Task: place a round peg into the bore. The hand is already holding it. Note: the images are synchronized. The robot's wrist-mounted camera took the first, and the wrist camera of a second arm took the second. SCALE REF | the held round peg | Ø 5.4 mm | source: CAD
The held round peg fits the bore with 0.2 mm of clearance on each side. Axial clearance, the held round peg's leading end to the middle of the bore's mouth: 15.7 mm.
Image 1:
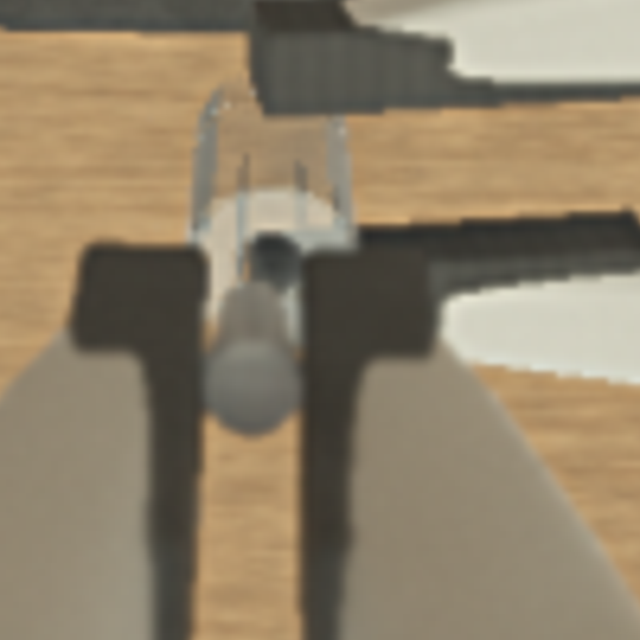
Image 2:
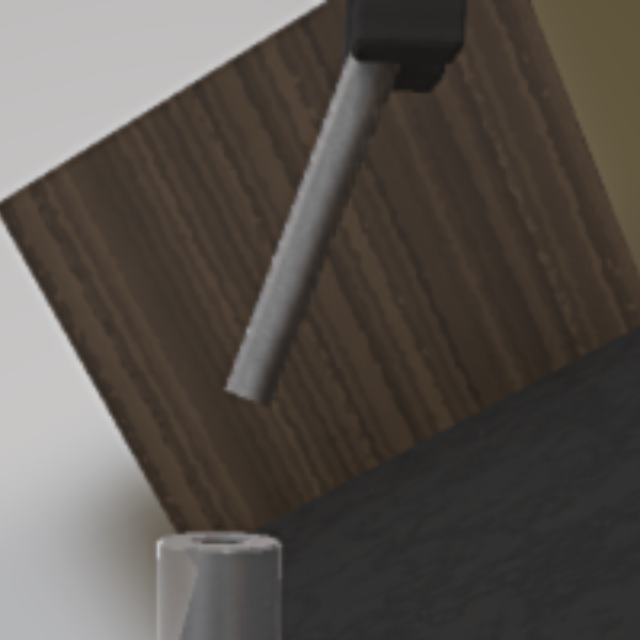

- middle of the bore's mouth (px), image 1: (270, 268)
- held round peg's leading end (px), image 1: (252, 316)
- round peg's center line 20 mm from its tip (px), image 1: (252, 341)
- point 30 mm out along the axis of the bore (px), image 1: (269, 440)
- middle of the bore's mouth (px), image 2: (219, 540)
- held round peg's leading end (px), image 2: (247, 398)
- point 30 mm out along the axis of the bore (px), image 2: (222, 260)
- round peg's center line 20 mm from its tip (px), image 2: (315, 218)
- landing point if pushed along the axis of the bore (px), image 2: (245, 539)
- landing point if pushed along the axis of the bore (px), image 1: (254, 233)
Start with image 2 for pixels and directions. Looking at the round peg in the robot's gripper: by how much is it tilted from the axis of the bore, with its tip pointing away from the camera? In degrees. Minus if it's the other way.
0
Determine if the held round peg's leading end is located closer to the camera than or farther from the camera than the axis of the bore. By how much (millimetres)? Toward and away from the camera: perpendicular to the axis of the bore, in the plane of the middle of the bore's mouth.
1.4 mm farther
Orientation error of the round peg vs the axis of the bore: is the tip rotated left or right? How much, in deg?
20° left
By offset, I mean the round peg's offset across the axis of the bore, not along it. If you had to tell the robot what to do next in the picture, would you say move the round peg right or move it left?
I'd say move it left.
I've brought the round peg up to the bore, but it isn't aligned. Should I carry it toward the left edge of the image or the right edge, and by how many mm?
The left edge, 3.0 mm
